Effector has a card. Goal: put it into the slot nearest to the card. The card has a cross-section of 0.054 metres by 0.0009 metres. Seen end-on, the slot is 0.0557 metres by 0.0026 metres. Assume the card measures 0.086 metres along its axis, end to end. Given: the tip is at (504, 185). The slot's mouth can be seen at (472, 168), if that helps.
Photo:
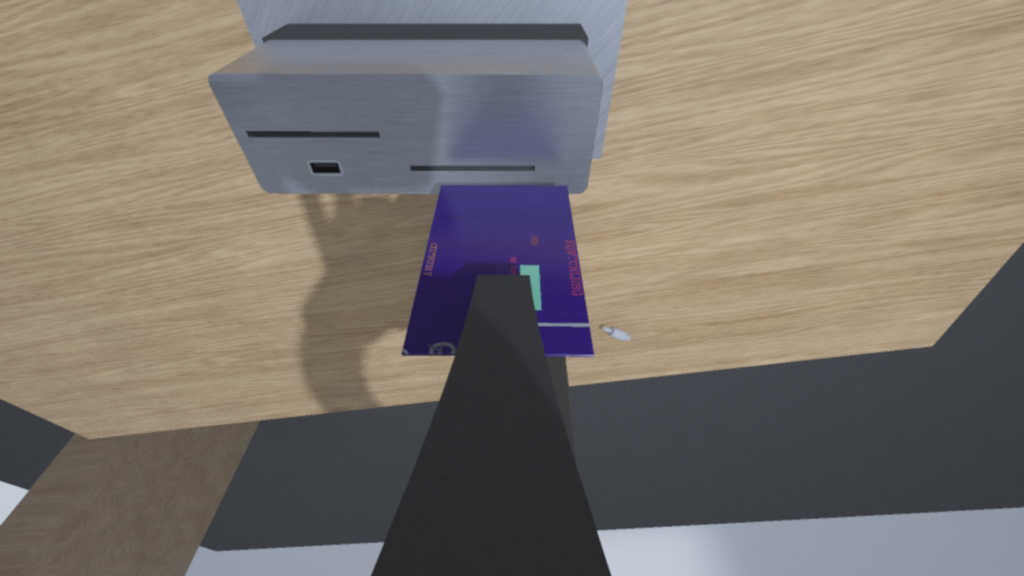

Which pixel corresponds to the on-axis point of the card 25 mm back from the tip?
(502, 221)

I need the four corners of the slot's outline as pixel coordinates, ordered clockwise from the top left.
(409, 165), (535, 165), (534, 171), (410, 170)

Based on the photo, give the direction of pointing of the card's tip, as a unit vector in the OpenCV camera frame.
[0.01, -0.73, 0.68]

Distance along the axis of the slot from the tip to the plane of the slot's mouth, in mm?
12 mm

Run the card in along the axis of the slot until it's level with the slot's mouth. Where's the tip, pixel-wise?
(504, 172)

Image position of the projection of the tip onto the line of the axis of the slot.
(470, 181)

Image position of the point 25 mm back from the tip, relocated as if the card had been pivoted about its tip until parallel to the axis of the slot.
(502, 219)

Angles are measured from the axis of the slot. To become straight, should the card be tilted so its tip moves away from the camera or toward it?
It should be tilted so its tip moves away from the camera.

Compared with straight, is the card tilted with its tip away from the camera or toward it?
It's tilted with its tip toward the camera.

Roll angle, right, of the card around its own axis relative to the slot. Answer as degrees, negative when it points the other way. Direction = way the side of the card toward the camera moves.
0
